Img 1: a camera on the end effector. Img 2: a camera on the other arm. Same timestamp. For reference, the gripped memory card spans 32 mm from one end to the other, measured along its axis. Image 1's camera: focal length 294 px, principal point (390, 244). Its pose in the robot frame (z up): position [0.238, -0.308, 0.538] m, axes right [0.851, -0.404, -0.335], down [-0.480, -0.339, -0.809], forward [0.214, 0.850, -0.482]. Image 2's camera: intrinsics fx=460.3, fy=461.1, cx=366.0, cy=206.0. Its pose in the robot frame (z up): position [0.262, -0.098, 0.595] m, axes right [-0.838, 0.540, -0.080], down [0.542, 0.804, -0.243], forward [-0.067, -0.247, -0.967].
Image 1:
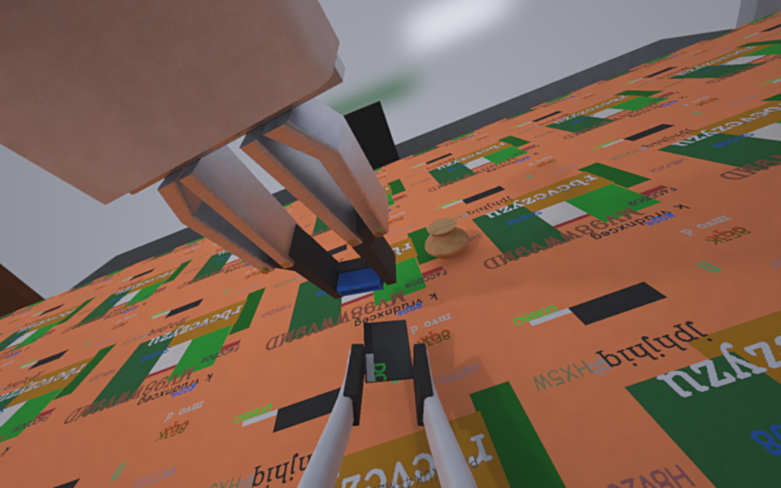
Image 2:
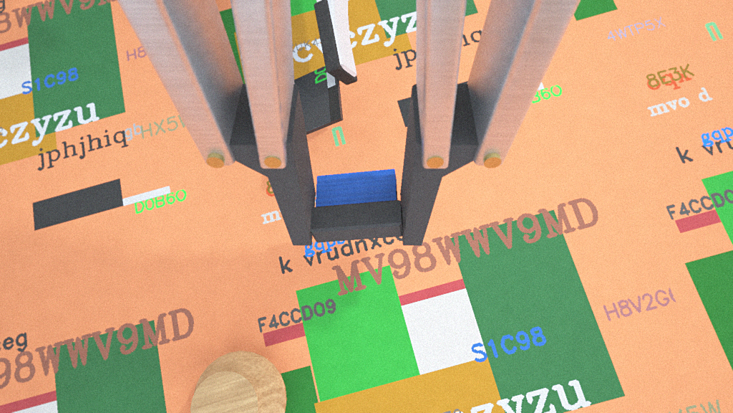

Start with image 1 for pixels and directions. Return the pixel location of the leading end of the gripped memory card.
(384, 321)
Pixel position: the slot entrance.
(360, 290)
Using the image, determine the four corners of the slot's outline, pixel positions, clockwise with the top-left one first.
(340, 292), (377, 285), (379, 288), (342, 294)
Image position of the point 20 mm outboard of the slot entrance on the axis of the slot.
(357, 318)
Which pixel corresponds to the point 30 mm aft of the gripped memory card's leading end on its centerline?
(389, 376)
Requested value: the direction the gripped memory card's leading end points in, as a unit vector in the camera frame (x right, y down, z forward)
[-0.09, -0.71, 0.70]
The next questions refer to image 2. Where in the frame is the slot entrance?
(357, 177)
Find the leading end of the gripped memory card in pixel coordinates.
(316, 129)
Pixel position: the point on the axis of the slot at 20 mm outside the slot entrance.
(356, 134)
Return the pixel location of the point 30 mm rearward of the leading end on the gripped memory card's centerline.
(312, 76)
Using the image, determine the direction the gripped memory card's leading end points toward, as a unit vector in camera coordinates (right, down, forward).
[0.10, 0.86, -0.50]
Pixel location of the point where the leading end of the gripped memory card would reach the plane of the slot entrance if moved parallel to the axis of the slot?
(313, 180)
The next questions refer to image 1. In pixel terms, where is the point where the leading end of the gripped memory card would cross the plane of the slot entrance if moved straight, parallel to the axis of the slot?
(385, 285)
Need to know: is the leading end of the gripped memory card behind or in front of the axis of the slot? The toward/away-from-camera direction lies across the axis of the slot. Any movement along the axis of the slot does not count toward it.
in front
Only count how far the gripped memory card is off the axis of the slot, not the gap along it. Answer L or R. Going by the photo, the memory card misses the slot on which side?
R
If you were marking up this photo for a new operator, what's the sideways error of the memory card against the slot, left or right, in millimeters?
Right, 15.7 mm
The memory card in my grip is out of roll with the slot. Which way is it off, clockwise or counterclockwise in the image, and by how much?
Clockwise, by 17°.
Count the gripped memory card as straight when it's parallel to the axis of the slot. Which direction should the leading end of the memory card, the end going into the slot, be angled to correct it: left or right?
right
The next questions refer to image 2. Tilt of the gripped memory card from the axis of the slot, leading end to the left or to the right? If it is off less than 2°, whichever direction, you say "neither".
right
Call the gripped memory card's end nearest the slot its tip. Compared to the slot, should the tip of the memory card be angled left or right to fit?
Left.
